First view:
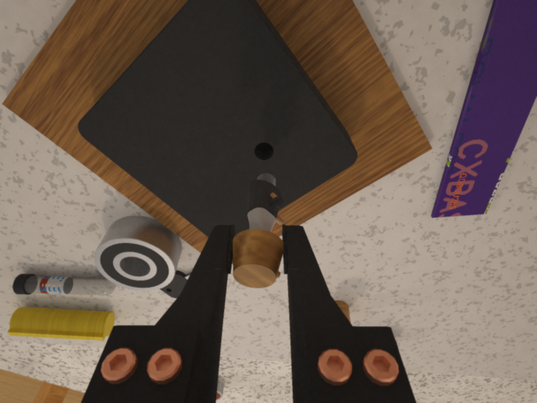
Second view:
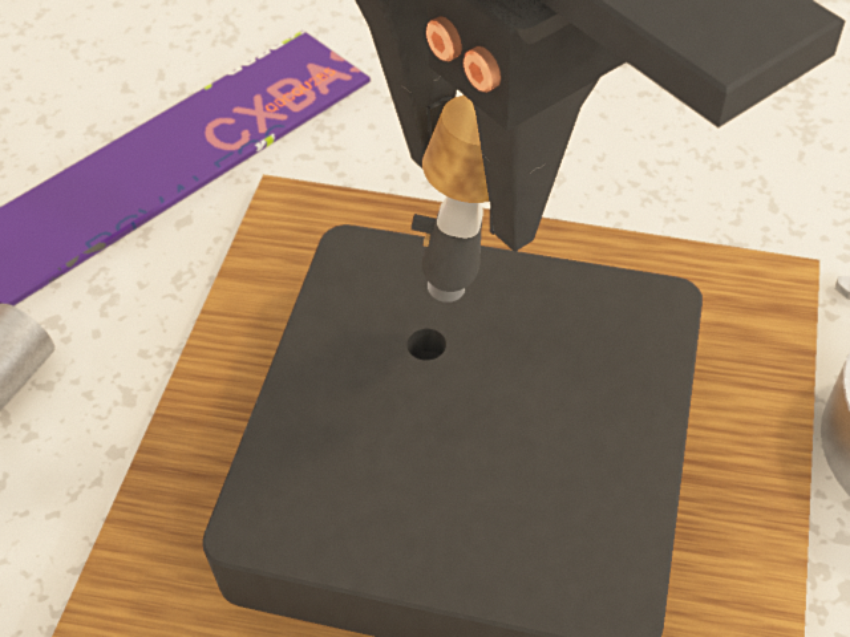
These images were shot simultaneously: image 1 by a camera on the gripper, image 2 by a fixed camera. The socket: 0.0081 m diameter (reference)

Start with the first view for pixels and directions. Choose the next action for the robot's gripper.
Tilt the held piece's rear end 4° right and 7° towards the camera, pivoting on its tip. Move the held piece 1.2 mm left and 6.1 mm towards the camera. Then push it straight in.
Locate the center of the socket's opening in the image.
[264, 151]
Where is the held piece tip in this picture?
[266, 180]
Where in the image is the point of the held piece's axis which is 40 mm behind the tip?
[256, 263]
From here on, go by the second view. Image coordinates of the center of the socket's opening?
[426, 344]
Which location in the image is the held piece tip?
[445, 288]
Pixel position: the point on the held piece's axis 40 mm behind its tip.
[475, 139]
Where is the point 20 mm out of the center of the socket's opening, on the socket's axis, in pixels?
[423, 282]
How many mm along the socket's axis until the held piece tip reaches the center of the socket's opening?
12.4 mm
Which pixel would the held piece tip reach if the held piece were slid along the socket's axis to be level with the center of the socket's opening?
[446, 326]
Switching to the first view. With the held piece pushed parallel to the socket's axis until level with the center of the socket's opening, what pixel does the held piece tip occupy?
[266, 164]
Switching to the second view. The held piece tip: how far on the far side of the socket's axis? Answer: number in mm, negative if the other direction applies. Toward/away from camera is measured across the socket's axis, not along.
+4.5
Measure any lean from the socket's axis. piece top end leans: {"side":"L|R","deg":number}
{"side":"R","deg":8}
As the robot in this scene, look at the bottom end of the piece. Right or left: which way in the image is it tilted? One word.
left
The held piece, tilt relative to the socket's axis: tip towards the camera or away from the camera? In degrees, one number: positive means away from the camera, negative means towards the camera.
-1
